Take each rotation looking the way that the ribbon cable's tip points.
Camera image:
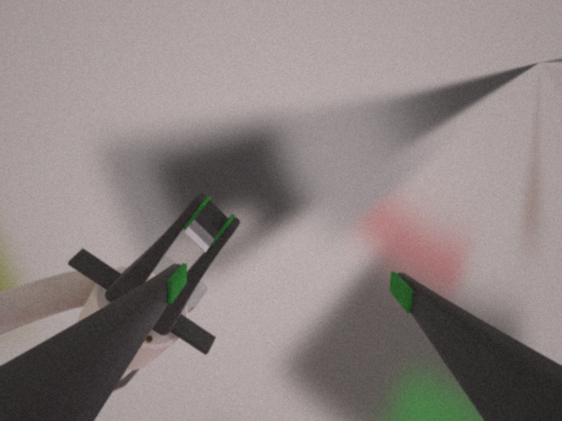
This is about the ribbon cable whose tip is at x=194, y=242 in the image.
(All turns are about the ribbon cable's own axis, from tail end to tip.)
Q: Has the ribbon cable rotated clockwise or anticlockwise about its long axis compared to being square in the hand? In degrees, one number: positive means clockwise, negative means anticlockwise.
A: -13

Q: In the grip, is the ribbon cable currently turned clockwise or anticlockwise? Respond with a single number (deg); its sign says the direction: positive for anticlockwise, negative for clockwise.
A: 13
